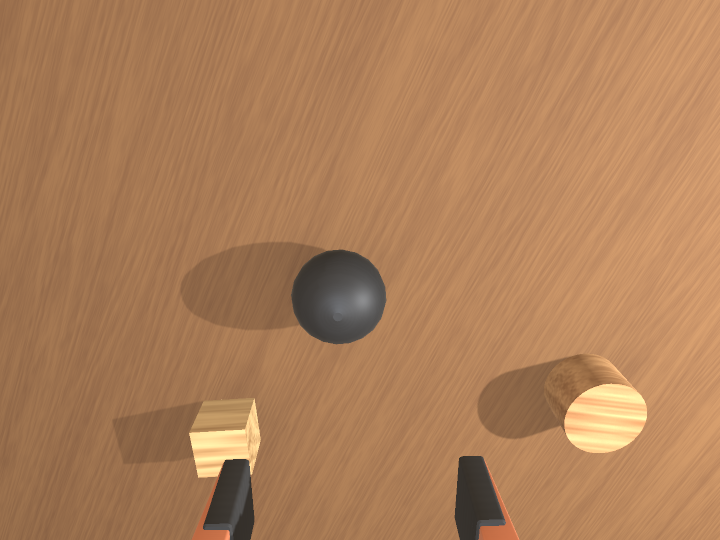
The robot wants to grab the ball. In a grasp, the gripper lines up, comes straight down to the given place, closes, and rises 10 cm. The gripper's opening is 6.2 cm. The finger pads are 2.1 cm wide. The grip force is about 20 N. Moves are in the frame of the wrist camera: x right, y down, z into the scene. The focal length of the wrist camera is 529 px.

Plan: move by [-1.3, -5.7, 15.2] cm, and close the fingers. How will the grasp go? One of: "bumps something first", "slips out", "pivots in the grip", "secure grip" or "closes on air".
secure grip

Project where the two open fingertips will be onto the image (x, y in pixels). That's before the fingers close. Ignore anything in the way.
[283, 287] and [388, 286]

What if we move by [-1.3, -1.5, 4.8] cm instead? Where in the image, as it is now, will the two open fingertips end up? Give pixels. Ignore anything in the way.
[243, 400] and [400, 398]

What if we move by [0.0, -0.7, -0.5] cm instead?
[249, 475] and [459, 472]
